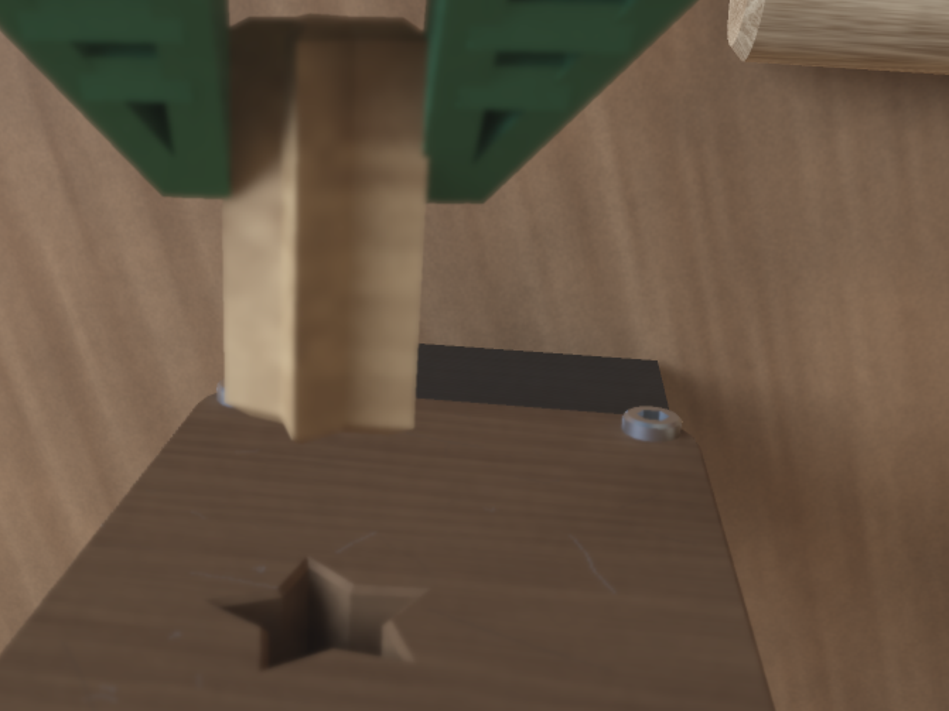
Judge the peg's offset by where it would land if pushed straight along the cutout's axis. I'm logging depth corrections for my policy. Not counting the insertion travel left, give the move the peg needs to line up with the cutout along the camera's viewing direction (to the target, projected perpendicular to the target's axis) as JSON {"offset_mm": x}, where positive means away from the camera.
{"offset_mm": 1.0}
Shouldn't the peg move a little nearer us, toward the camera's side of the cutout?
No
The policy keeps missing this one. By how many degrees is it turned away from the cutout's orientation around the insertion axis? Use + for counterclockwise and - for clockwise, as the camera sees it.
10°
